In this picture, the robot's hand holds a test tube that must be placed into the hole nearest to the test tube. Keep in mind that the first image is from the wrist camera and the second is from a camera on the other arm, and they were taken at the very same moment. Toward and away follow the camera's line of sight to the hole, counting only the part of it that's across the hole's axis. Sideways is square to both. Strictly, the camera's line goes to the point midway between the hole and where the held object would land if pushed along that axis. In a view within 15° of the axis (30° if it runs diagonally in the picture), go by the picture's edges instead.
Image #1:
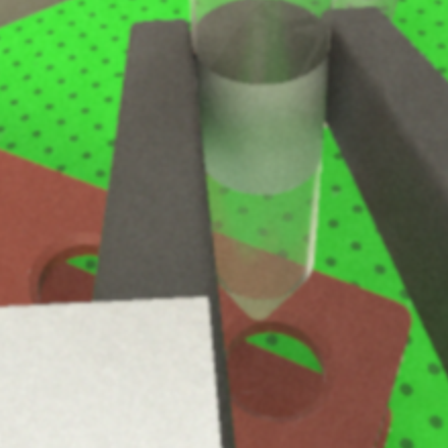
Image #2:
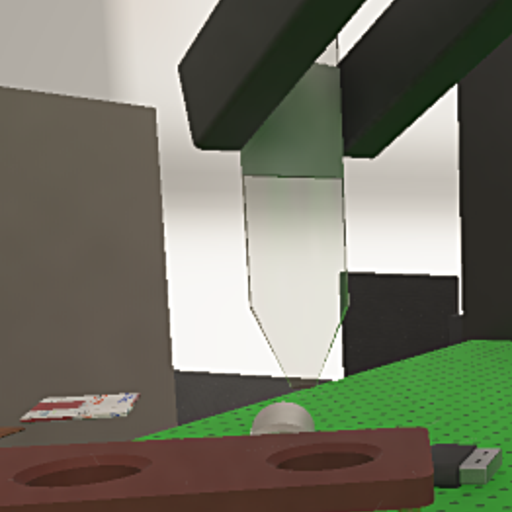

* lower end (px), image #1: (257, 308)
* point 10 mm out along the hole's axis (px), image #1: (275, 336)
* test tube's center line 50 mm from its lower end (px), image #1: (259, 138)
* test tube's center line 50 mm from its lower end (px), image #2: (293, 168)
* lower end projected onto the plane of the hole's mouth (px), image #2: (306, 456)

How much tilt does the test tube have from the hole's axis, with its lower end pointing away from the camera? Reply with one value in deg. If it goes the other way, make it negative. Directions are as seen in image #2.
0
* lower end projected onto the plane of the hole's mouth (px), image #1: (257, 351)
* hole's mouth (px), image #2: (325, 455)
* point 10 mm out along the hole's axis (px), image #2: (323, 414)
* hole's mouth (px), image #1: (274, 362)
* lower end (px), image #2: (303, 387)
